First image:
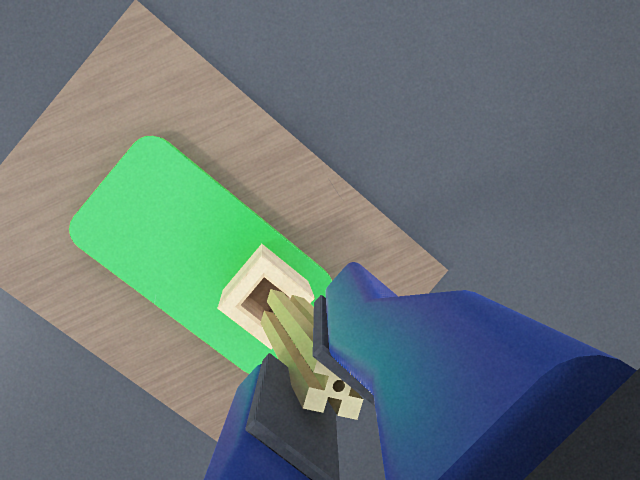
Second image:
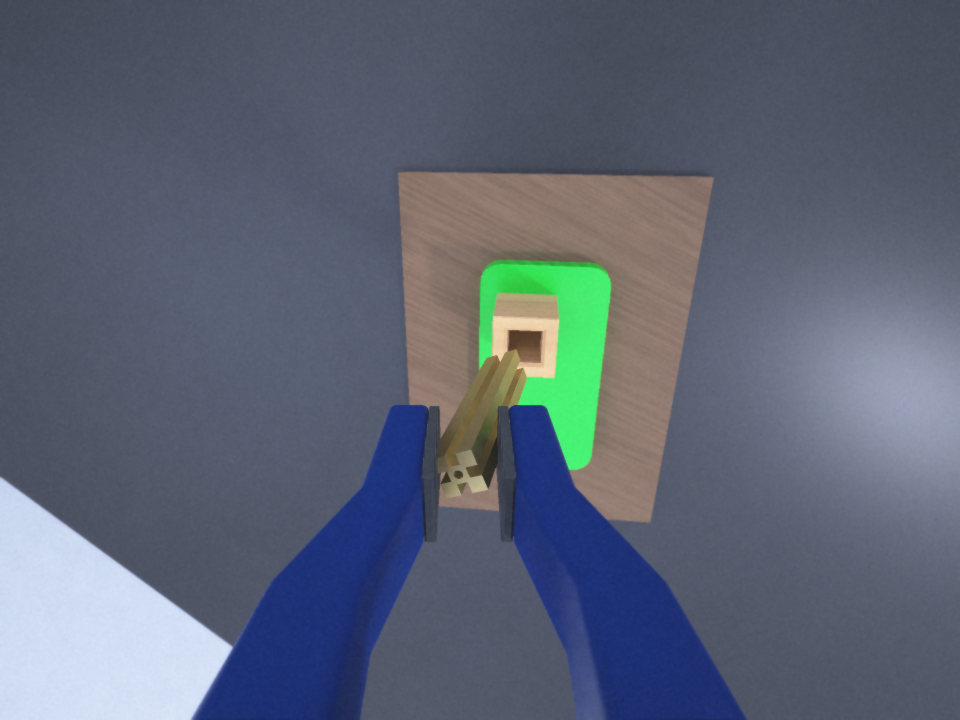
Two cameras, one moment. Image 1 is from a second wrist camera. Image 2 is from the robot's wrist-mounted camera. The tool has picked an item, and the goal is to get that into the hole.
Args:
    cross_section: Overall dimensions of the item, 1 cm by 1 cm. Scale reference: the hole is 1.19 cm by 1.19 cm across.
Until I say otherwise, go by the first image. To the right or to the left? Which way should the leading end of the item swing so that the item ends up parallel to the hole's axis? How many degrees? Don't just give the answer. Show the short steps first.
Leading end at [282, 310]
50 mm back along its center line: [324, 366]
If it were straight, that would be at [293, 384]
The difference has a component of 31.1 px to the right
At about 5.3 px/mm, that's 31.1 / 5.3 = 5.9 mm
Its back end leans asin(5.9 / 50) = 7° that way, so its leading end points to the left
So: right, 7°
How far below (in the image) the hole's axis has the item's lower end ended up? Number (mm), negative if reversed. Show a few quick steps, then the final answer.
Leading end at [282, 310], hole at [266, 303]
Gap along the axis ≈ 19.1 mm
Pushed straight in, it lands at [279, 293]
Its miss has a component of 9.1 px toward the top of the picture
Scale that way ≈ 3.07 px/mm
Offset = 9.1 / 3.07 = 3.0 mm
So: -3.0
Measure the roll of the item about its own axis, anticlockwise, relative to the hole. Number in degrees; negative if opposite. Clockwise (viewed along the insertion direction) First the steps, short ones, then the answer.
Across its leading end, its midline runs from [277, 327] to [287, 293]
Matched to the hole, that would run from [271, 324] to [293, 296]
So it's rolled about 23° anticlockwise
So: 23
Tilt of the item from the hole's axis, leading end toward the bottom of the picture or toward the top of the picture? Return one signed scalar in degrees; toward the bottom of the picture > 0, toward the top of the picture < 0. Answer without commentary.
3
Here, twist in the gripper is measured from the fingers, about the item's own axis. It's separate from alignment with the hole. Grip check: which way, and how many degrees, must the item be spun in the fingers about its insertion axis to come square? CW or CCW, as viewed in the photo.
CW 22°
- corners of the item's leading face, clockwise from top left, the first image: [270, 289], [304, 297], [294, 331], [260, 323]
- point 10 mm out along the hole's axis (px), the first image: [267, 312]
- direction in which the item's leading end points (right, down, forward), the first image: [-0.23, -0.07, 0.97]
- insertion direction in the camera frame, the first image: [-0.11, -0.13, 0.98]
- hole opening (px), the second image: [524, 347]
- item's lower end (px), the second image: [506, 368]
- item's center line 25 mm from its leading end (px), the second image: [490, 403]
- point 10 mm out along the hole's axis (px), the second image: [523, 360]
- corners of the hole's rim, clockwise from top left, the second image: [507, 330], [542, 332], [540, 364], [506, 362]
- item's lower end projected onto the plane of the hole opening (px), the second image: [509, 343]
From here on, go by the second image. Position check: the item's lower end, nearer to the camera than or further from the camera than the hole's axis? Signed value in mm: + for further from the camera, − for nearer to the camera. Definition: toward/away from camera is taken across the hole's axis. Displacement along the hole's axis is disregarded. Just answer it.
-1.1
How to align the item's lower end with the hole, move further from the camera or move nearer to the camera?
further
